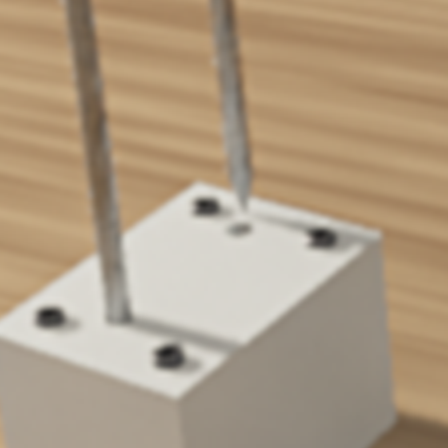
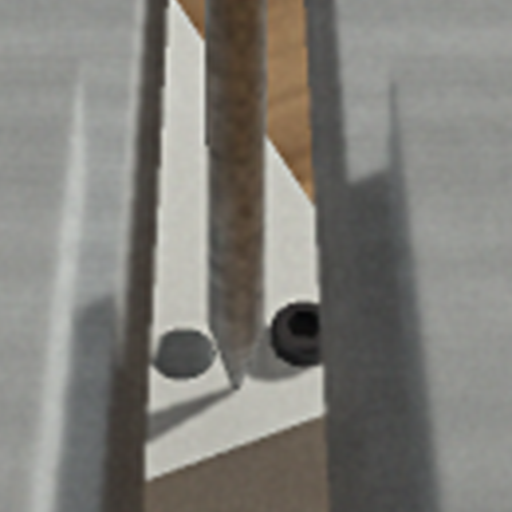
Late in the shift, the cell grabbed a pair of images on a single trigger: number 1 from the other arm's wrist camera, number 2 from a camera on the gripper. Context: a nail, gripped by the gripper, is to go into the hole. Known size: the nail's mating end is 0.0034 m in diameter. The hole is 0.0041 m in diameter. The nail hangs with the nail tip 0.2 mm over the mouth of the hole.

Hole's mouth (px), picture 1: [239, 229]
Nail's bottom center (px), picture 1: [244, 212]
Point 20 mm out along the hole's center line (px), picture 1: [224, 88]
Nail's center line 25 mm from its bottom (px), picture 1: [225, 37]
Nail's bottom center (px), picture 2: [236, 386]
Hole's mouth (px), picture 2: [182, 353]
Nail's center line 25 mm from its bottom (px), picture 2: [236, 44]
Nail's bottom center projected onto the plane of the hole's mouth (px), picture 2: [236, 388]
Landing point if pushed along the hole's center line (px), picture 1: [244, 213]
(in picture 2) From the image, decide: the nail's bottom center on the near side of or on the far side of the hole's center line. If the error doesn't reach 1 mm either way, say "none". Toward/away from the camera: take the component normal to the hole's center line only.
Near side
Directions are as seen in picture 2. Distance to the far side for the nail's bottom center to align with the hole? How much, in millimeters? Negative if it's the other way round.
+3
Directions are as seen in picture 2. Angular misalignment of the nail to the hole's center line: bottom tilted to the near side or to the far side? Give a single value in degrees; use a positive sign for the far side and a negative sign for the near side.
0
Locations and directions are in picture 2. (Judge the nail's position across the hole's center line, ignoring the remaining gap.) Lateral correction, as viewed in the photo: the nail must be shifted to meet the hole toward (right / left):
Left
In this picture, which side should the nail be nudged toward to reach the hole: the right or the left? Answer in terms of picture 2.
It should be nudged toward the left.
